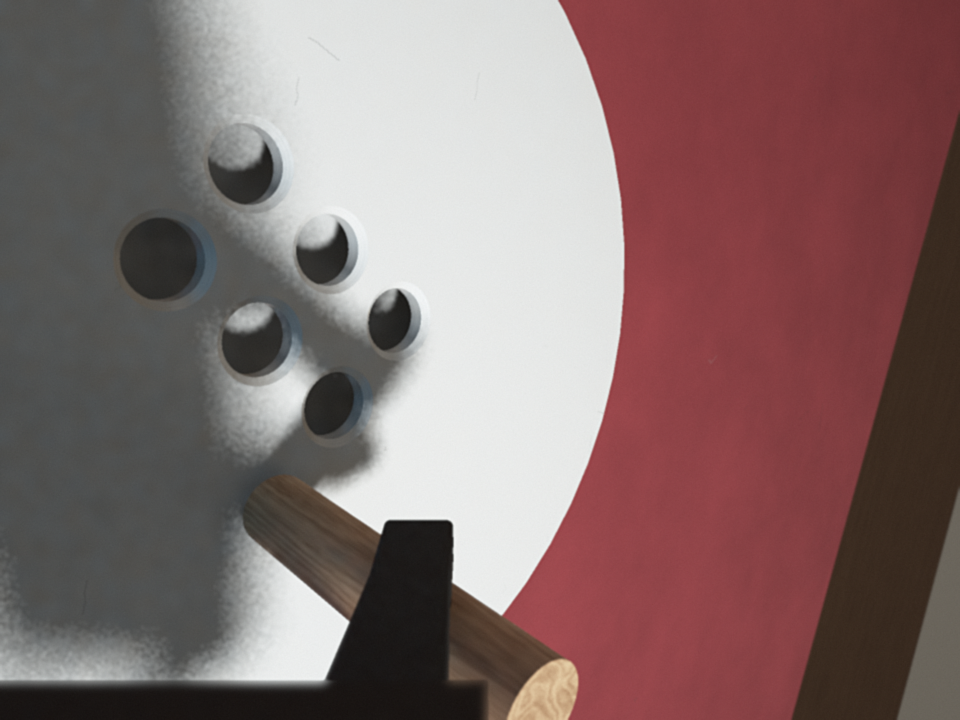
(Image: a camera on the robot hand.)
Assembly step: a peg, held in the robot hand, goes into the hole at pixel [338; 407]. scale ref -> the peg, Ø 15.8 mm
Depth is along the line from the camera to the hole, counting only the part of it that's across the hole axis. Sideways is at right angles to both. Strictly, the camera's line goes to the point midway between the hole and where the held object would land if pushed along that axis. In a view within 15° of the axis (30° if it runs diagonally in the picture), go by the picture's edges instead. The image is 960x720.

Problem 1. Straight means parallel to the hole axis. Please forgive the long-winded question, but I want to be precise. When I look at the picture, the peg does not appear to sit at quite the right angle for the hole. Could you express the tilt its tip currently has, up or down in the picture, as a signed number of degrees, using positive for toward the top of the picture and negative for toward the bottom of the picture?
+3°
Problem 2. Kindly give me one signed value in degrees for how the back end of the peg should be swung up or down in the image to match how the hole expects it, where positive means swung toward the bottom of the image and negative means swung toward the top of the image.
-3°
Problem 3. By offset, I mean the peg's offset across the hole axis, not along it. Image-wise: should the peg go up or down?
Up
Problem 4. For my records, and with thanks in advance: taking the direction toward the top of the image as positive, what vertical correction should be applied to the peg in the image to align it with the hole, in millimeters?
+26.2 mm
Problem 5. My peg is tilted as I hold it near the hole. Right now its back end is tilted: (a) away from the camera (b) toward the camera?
a
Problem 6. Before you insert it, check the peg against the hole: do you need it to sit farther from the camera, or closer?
Farther
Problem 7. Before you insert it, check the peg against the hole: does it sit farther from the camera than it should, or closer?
Closer
